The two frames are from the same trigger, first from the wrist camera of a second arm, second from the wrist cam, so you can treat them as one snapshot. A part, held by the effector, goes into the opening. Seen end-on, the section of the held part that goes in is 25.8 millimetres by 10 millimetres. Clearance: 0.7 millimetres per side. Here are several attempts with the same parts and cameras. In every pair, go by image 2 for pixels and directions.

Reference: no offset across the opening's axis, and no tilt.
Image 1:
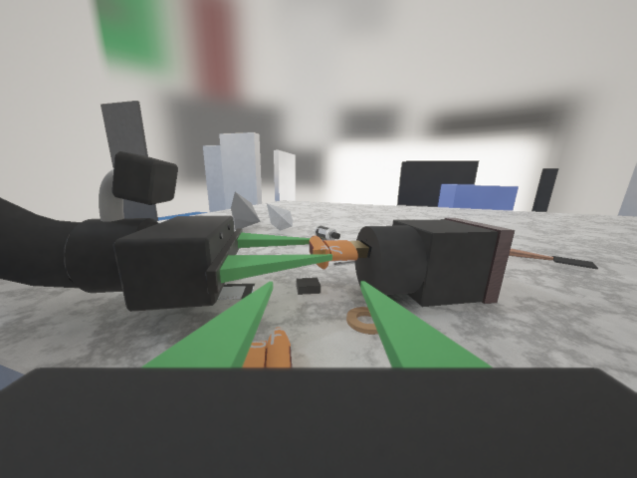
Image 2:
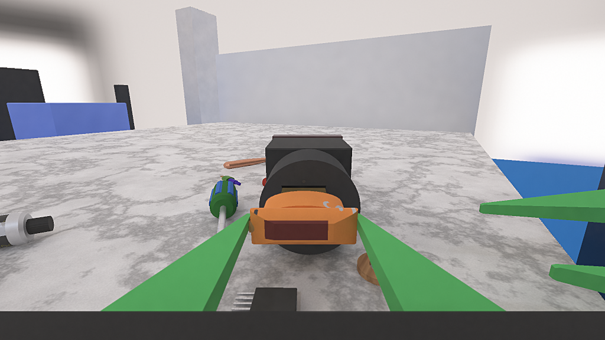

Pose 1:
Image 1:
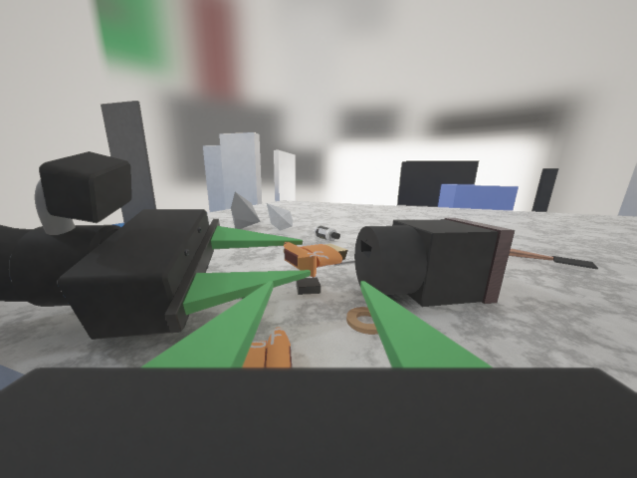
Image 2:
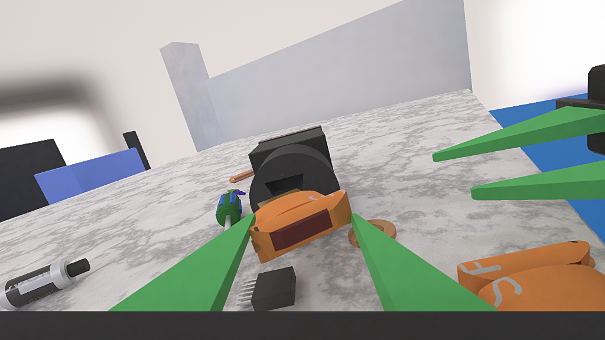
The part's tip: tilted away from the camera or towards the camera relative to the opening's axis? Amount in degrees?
away, 11°
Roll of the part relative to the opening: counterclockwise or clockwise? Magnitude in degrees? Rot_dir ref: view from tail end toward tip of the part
counterclockwise, 1°
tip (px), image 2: (279, 203)

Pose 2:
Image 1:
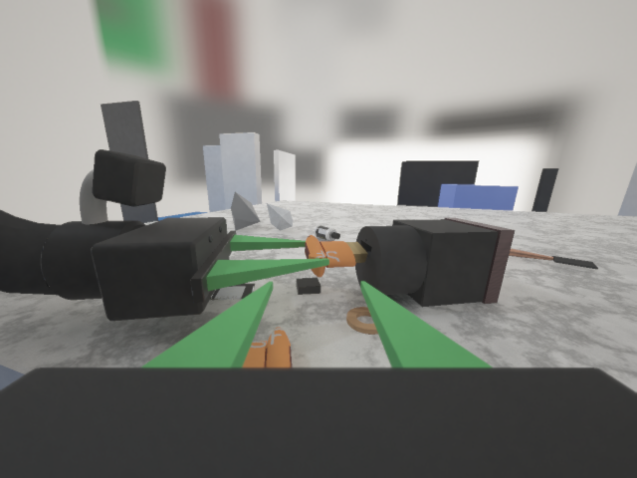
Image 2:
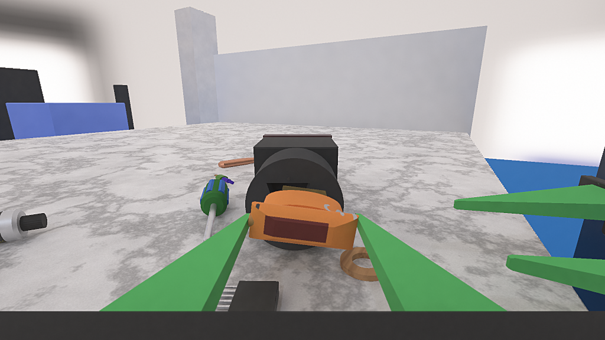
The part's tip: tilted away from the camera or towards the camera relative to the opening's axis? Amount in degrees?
0°
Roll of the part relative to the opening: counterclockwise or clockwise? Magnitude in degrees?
clockwise, 8°
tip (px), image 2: (303, 195)

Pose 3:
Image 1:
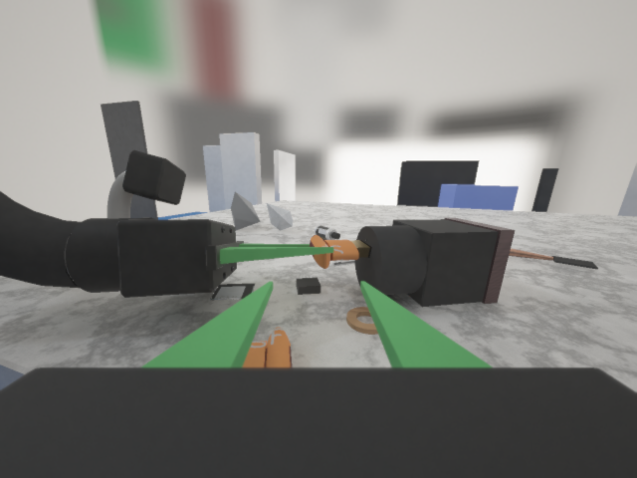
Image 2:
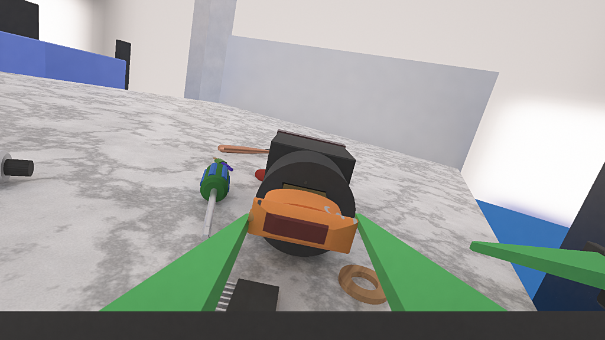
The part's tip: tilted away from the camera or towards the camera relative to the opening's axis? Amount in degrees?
0°
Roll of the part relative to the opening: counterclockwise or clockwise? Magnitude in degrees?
0°
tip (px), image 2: (302, 195)
